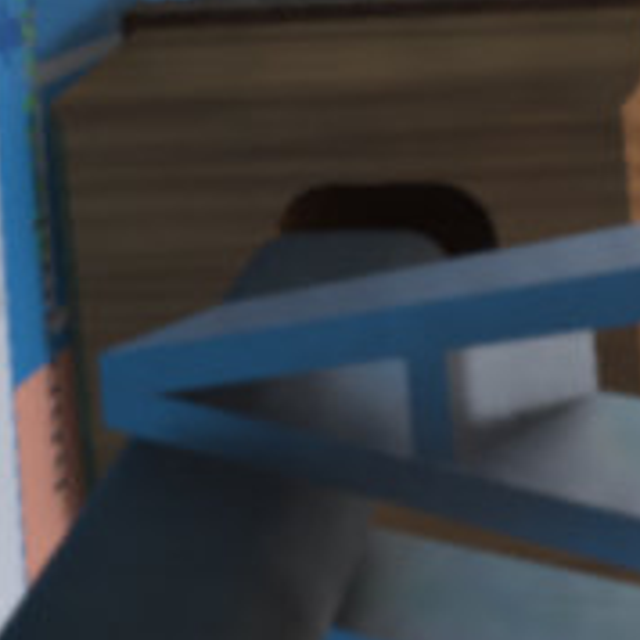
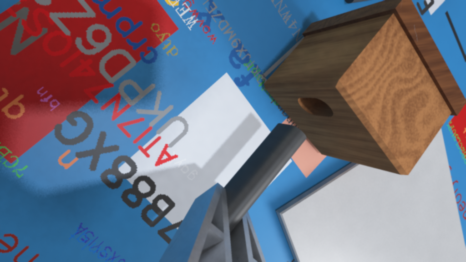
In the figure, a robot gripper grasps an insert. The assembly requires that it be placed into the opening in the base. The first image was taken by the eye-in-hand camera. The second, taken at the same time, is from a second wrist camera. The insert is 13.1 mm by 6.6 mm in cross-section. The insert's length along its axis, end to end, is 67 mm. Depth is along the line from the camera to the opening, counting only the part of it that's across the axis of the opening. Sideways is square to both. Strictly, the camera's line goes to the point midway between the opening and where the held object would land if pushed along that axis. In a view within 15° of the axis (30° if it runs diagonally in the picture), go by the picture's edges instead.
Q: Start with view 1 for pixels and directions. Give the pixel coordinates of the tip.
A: (349, 284)
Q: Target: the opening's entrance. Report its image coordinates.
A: (384, 245)
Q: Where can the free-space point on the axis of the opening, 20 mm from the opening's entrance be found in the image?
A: (337, 340)
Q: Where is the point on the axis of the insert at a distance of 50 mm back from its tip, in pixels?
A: (174, 619)
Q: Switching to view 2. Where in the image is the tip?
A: (291, 131)
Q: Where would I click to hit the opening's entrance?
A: (314, 107)
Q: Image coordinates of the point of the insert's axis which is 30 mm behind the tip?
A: (229, 205)
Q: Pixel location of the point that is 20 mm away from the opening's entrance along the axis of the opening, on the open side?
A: (276, 153)
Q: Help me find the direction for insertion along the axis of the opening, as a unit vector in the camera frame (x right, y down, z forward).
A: [0.64, -0.74, 0.21]
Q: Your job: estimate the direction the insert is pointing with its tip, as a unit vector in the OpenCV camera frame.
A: [0.65, -0.73, 0.21]
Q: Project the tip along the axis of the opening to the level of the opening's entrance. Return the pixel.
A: (312, 105)
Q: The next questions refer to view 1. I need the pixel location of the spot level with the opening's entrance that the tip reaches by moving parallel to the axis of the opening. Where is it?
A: (375, 235)
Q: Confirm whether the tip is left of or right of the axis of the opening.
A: left
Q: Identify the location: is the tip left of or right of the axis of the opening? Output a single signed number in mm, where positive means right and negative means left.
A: -0.9
